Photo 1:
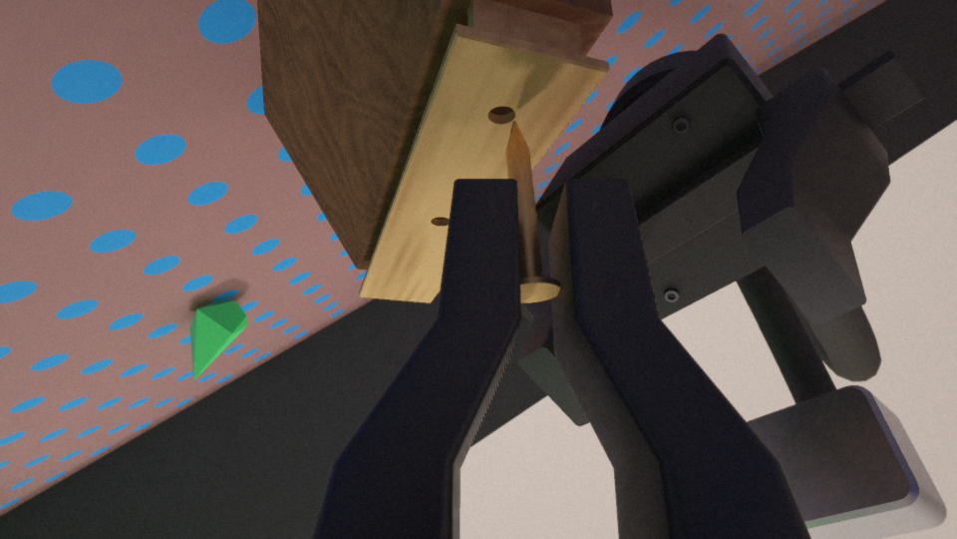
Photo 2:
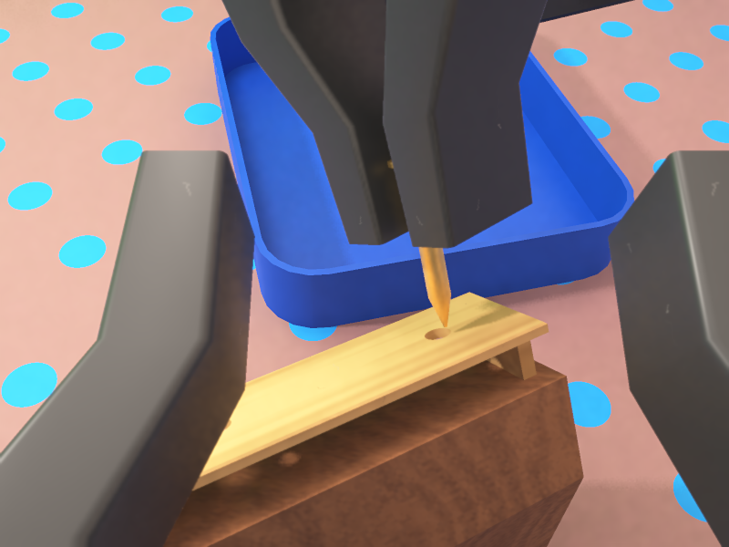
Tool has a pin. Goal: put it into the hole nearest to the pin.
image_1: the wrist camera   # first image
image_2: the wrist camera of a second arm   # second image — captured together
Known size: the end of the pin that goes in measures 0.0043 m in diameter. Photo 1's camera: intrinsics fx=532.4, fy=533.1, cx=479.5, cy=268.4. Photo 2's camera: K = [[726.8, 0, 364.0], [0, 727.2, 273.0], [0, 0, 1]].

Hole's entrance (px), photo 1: (501,115)
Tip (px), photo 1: (514,121)
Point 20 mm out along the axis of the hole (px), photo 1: (505,211)
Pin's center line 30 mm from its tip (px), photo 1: (529,274)
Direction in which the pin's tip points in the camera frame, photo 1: [-0.06, -0.92, 0.38]
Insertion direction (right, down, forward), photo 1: [-0.02, -0.93, 0.38]
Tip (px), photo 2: (445,326)
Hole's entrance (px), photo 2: (437,333)
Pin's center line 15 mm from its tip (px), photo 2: (431,253)
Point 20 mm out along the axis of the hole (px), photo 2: (415,236)
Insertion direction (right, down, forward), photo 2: [0.23, 0.92, 0.30]
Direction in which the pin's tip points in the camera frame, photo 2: [0.21, 0.92, 0.33]
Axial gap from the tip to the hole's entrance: 1.7 mm
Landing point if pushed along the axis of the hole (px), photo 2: (447,334)
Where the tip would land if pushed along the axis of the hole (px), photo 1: (514,114)

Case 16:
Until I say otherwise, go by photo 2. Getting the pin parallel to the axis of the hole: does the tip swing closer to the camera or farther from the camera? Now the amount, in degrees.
Closer, 1°

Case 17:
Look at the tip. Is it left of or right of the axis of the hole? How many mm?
Right, 1.8 mm

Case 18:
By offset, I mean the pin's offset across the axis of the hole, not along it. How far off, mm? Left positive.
-1.8 mm

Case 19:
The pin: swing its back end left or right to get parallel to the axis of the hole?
Left

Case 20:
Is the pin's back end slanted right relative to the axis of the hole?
Yes

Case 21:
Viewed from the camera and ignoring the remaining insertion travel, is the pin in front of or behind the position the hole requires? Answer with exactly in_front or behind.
in_front

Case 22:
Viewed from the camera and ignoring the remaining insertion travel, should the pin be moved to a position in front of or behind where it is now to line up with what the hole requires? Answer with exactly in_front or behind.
behind
